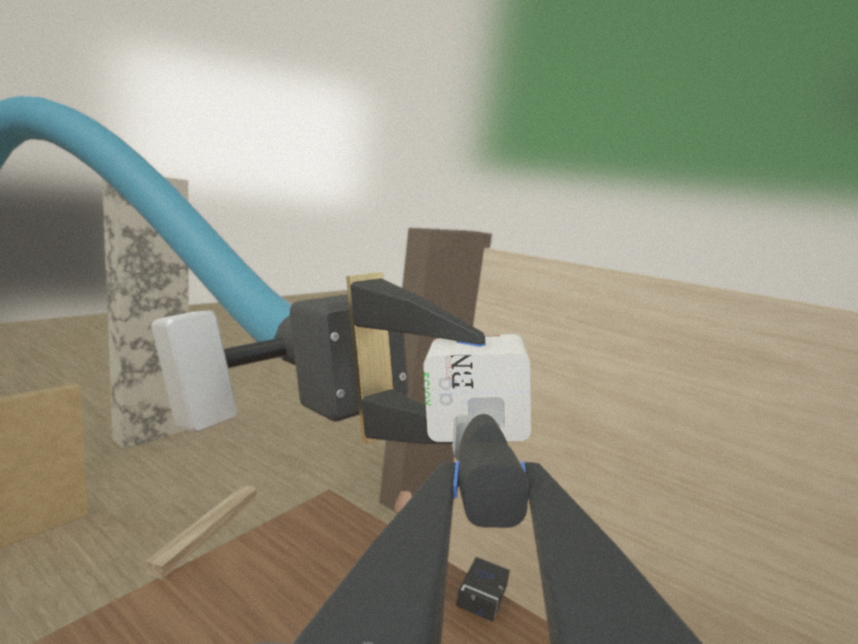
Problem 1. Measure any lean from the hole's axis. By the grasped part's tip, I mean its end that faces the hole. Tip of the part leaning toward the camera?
No
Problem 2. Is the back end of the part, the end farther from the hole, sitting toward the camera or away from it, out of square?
Toward the camera
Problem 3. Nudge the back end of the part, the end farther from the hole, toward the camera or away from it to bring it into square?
Away from it
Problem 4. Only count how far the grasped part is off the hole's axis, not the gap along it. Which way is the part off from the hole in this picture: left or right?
left
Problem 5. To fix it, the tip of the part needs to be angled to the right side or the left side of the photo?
It needs to be angled to the right side.
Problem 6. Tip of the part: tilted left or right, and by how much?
Left by 9°
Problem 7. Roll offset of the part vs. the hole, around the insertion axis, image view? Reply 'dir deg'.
cw 6
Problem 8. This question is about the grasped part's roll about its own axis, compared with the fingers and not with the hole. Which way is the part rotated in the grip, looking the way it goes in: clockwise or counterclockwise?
clockwise
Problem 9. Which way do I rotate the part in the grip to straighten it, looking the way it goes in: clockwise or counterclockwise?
counterclockwise
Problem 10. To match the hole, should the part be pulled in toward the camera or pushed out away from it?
Pulled in
